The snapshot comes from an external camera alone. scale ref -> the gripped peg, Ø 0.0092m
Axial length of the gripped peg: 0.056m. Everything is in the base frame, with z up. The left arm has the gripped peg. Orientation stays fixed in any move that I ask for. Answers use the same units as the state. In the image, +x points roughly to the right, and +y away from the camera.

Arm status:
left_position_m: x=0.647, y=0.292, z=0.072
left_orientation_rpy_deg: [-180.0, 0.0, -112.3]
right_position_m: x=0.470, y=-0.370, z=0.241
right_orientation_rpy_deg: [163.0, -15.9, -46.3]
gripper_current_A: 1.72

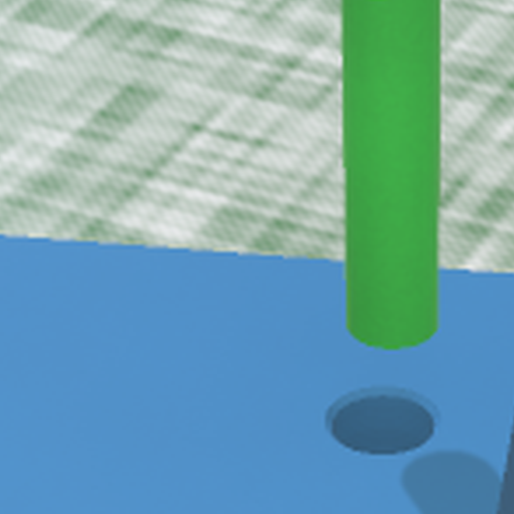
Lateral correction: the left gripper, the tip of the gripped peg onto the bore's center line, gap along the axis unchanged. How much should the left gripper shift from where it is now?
x=-0.001, y=-0.003, z=0.000
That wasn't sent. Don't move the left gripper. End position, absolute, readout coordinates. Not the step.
x=0.647, y=0.292, z=0.072
